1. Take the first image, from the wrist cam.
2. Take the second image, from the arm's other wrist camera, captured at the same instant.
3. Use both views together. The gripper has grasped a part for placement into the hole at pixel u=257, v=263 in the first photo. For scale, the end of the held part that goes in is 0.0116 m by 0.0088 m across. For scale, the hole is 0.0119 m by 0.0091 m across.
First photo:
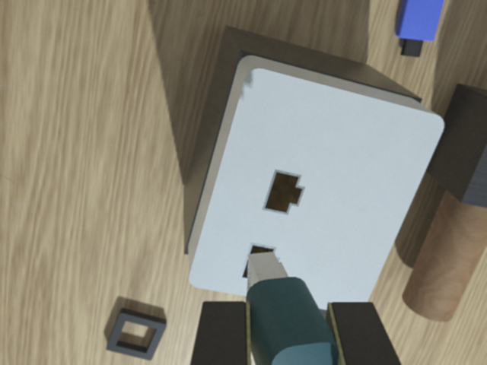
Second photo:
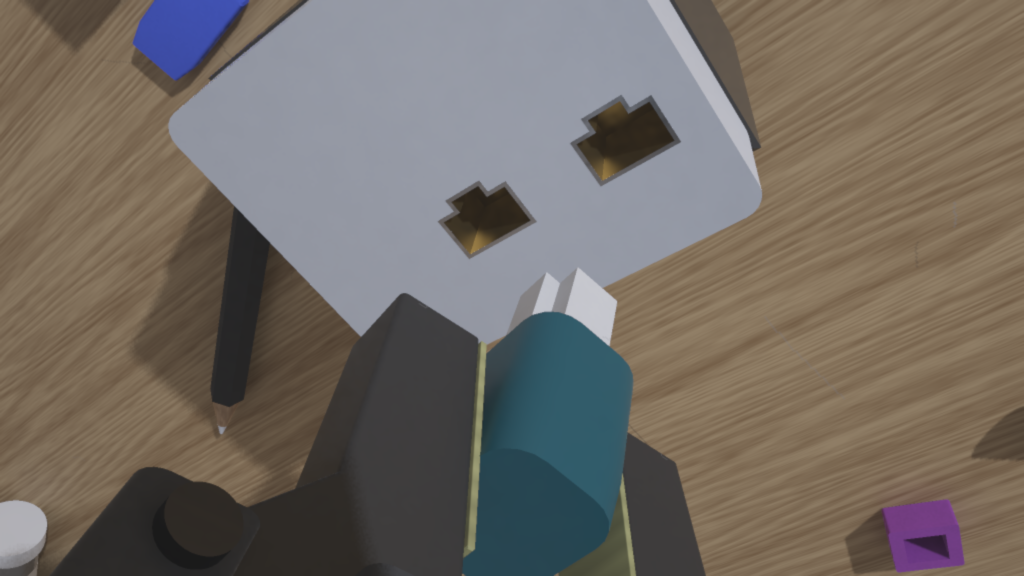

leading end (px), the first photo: (259, 271)
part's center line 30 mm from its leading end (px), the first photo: (294, 354)
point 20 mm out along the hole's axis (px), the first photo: (267, 302)
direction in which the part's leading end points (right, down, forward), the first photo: [-0.21, -0.42, 0.88]
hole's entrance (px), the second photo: (625, 142)
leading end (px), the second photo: (566, 310)
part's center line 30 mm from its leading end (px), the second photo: (521, 475)
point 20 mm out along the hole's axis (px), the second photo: (621, 213)
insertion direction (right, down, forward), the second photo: [0.14, -0.58, 0.80]
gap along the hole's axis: 24.2 mm
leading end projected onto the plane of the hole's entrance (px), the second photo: (579, 214)
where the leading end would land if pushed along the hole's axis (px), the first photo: (248, 226)
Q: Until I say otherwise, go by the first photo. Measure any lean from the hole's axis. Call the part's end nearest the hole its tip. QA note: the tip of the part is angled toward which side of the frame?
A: Left
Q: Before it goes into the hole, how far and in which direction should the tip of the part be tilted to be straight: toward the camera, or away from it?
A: 2° away from the camera
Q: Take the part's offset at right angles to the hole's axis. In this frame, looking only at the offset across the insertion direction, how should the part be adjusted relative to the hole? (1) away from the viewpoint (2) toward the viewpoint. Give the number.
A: 1
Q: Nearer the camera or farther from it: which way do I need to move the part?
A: Farther from it.
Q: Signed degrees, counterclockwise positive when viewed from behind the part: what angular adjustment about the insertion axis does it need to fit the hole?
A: -15
